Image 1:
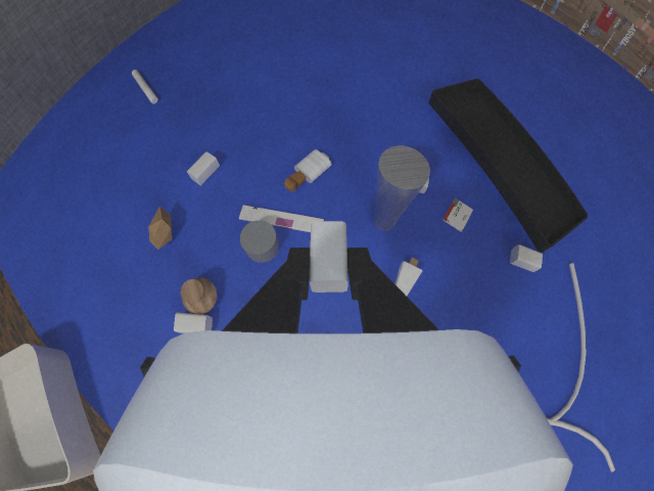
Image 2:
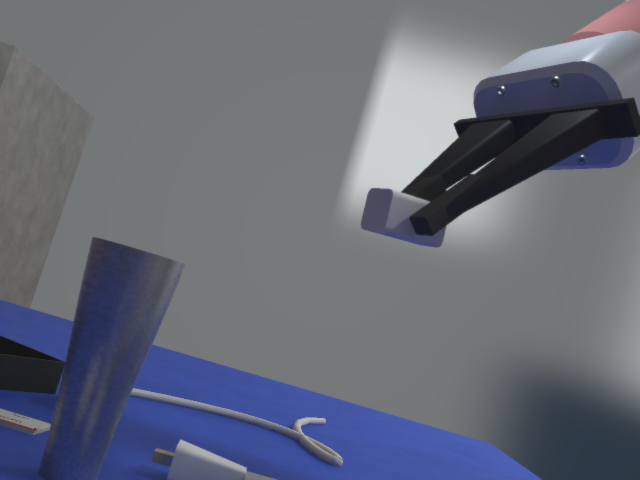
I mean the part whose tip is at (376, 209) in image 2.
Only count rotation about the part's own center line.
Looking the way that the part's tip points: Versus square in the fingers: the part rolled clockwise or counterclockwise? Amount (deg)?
Counterclockwise, 2.4°

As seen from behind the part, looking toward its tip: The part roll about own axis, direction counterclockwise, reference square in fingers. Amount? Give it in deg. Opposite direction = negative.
2.4
